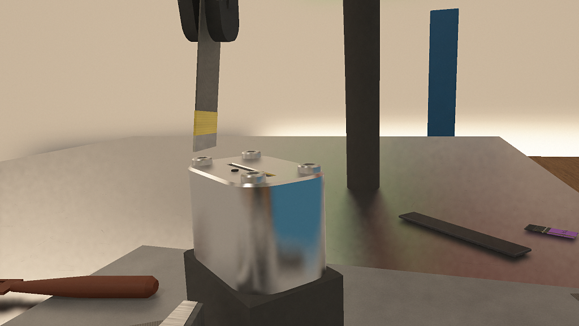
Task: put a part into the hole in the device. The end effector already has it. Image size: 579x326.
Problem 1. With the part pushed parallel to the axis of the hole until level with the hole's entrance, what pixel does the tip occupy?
[207, 171]
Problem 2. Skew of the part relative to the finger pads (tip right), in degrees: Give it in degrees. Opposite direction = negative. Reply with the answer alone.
0
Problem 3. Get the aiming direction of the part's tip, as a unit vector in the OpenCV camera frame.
[-0.06, 0.99, 0.10]
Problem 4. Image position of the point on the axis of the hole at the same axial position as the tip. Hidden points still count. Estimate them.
[247, 146]
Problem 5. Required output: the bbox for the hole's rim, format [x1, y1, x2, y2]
[225, 162, 275, 176]
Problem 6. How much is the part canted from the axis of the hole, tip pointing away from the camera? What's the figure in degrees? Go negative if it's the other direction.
-3
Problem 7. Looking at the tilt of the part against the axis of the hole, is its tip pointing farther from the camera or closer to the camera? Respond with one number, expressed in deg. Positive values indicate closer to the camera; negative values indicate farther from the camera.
+3
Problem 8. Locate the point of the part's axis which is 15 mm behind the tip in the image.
[208, 92]
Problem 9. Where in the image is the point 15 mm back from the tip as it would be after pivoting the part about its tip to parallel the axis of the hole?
[201, 92]
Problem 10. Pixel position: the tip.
[205, 148]
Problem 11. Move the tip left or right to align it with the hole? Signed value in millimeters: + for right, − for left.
+11
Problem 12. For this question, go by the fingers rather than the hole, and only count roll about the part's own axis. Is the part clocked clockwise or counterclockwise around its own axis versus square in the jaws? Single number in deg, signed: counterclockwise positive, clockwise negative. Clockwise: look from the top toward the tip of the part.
+16
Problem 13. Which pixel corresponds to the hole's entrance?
[248, 169]
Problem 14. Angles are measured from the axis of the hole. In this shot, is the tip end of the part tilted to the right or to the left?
It's tilted to the left.
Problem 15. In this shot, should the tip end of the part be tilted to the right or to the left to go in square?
It should be tilted to the right.
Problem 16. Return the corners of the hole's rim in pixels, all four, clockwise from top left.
[225, 163], [231, 162], [275, 175], [268, 176]
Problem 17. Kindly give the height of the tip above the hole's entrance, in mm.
6
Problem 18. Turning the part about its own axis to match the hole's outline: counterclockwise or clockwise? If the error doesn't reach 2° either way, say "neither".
counterclockwise
